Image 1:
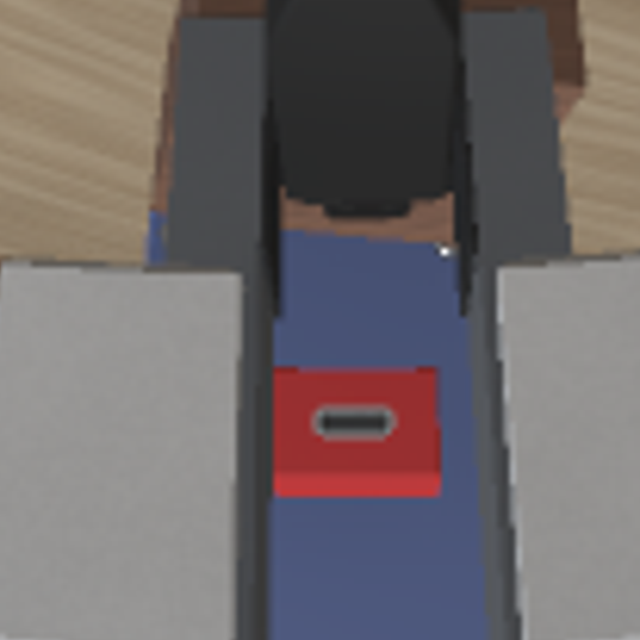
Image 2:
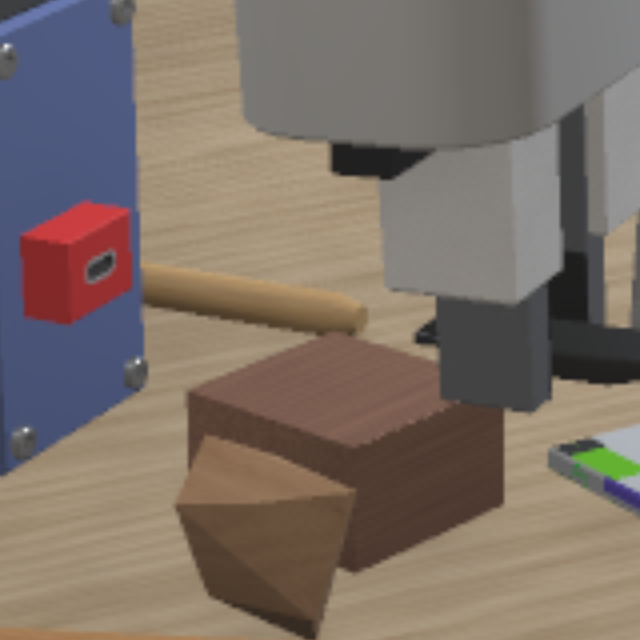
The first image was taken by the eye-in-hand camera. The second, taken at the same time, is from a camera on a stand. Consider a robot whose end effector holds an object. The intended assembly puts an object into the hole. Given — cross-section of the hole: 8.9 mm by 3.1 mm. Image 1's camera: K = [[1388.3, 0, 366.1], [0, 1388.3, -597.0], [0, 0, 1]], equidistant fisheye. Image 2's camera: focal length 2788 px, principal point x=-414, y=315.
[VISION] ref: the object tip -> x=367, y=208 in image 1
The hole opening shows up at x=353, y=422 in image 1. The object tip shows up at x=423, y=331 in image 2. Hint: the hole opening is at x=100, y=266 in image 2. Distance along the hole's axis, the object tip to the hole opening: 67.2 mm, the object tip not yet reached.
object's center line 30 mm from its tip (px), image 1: x=364, y=52
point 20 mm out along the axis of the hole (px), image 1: x=351, y=375
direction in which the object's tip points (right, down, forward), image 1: [0.01, 0.84, 0.55]
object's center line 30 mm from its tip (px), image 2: x=591, y=353
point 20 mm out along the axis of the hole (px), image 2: x=192, y=283
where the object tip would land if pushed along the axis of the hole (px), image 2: x=94, y=273
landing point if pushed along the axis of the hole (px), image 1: x=371, y=418
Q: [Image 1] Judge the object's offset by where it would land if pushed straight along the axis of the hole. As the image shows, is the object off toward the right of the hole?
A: Yes
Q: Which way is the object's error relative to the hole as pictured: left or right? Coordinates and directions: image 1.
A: Right
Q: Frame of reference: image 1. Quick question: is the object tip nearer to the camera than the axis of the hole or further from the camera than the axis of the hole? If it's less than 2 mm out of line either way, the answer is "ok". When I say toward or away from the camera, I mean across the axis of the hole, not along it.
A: ok
